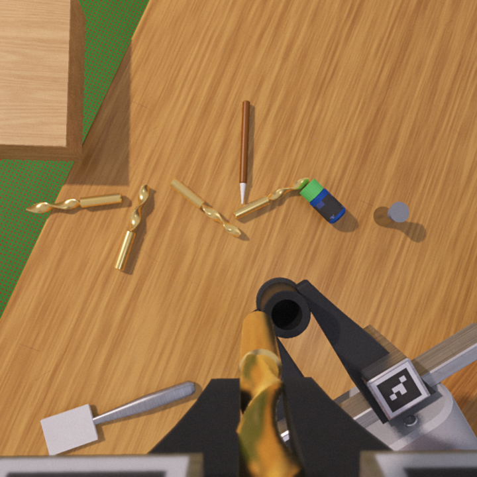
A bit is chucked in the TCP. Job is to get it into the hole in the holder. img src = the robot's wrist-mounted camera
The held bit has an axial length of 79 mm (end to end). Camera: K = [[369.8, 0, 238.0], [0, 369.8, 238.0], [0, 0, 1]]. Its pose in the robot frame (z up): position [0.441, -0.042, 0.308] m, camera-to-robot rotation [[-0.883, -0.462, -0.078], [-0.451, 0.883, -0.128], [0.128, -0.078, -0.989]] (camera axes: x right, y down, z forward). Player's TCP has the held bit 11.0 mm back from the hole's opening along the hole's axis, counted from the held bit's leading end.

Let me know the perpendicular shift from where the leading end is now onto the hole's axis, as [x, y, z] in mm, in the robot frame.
[-8.6, -5.3, 1.5]
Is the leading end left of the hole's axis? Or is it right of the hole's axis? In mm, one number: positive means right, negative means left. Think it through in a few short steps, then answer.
Leading end at (257, 325), hole at (286, 314)
Gap along the axis ≈ 11.0 mm
Pushed straight in, it lands at (256, 317)
Its miss has a component of 30.3 px left
Scale that way ≈ 3.0 px/mm
Offset = 30.3 / 3.0 = 10.1 mm
=> -10.1
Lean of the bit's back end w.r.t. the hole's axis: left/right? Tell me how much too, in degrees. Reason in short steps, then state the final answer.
Leading end at (257, 325)
50 mm back along its center line: (262, 406)
If it were straight, that would be at (268, 400)
The difference has a component of 5.7 px left
At about 5.9 px/mm, that's 5.7 / 5.9 = 1.0 mm
Its back end leans asin(1.0 / 50) = 1° that way, so its leading end points right
=> 1° left
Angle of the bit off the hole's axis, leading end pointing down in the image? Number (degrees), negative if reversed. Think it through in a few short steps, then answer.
Leading end at (257, 325)
50 mm back along its center line: (262, 406)
If it were straight, that would be at (268, 400)
The difference has a component of 6.6 px down in the image
At about 5.84 px/mm, that's 6.6 / 5.84 = 1.1 mm
Its back end leans asin(1.1 / 50) = 1° that way, so its leading end points up in the image
=> -1
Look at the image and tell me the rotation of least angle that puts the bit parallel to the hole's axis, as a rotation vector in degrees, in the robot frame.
[2, 0, 0]
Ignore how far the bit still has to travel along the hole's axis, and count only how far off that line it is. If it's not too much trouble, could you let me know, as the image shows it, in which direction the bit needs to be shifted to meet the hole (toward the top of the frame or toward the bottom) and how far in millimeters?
Toward the top of the frame, 0.8 mm
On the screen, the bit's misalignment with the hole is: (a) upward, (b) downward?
(b) downward
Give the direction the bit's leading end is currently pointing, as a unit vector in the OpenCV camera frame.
[0.03, -0.04, 1.00]
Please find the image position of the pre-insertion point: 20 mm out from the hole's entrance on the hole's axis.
(295, 330)
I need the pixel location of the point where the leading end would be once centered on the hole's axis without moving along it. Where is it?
(291, 322)
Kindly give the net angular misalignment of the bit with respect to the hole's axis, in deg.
2
